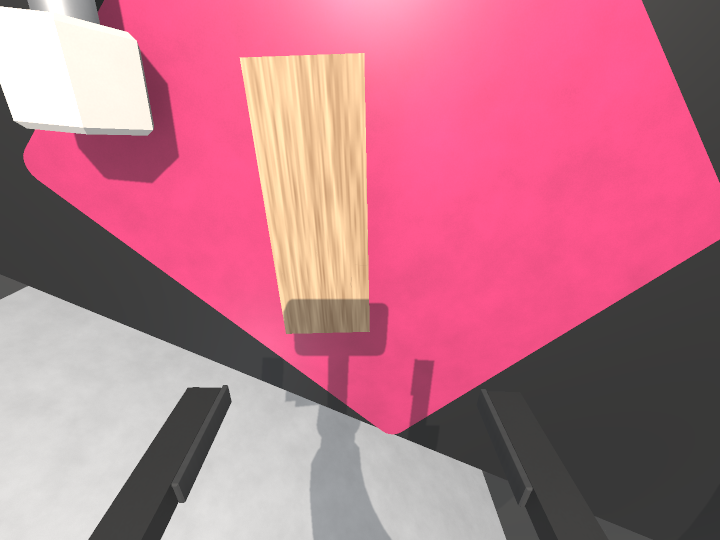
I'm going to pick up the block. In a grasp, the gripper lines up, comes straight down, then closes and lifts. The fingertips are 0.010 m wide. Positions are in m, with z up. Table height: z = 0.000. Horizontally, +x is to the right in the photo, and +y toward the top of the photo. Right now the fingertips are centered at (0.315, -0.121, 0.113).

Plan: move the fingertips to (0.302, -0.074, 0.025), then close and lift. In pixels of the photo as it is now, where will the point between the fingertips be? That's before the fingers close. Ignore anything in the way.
(335, 221)

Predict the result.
It's held firmly, and lifts cleanly.
